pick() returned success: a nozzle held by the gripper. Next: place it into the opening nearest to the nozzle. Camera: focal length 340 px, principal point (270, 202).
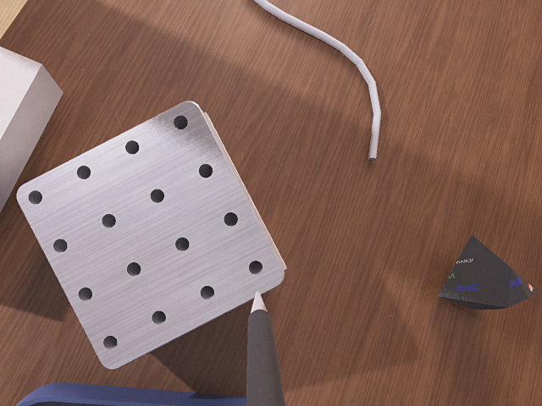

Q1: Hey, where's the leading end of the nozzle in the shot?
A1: (257, 292)
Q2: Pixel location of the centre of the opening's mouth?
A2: (255, 267)
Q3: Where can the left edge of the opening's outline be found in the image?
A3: (248, 267)
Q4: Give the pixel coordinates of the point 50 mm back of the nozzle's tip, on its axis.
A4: (261, 341)
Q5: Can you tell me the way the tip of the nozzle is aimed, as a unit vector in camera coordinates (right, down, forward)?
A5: [-0.06, -0.02, 1.00]
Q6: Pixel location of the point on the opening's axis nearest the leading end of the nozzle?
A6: (251, 284)
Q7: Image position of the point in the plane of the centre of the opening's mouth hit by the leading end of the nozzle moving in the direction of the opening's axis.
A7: (260, 273)
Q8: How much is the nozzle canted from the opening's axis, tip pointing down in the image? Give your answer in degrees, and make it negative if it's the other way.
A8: -1
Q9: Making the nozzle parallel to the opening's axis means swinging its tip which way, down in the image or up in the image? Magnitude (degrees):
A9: down, 1 degree
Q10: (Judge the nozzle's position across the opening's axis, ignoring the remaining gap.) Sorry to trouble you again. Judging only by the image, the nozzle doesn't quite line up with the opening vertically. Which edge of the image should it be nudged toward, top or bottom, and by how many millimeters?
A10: Top, 3.4 mm
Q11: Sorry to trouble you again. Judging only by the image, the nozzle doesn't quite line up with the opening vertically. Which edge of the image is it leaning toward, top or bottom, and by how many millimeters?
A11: Bottom, 3.4 mm
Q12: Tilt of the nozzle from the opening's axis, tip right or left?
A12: left
